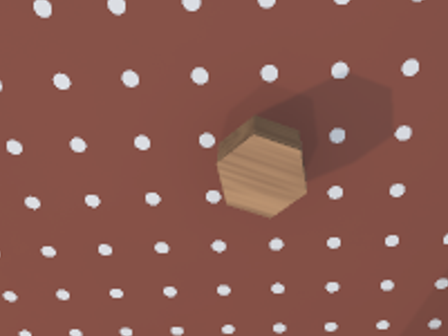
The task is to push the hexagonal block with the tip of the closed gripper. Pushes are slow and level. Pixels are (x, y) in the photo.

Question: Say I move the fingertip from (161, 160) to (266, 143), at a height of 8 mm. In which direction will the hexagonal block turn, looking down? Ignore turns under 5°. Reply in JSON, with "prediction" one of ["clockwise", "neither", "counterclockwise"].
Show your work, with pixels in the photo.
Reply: In the photo, it goes mostly right.
The center of mass is at (262, 167).
The push's line passes above the center of mass.
Pushing right, above the center of mass, turns it clockwise.
Answer: {"prediction": "clockwise"}
